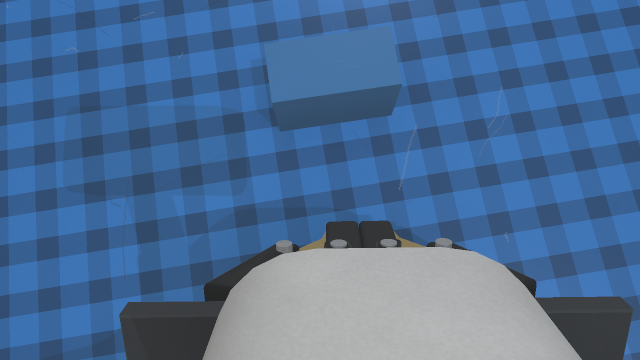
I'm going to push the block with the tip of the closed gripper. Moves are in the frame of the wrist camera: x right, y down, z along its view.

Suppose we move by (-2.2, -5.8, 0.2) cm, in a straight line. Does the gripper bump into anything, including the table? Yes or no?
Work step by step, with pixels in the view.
Path of the gripper's tip: (358, 242) to (290, 64)
Height above the table: 1.1 cm to 2.3 cm
After 4.0 cm, a finger hits the block at (284, 105).
Answer: Yes
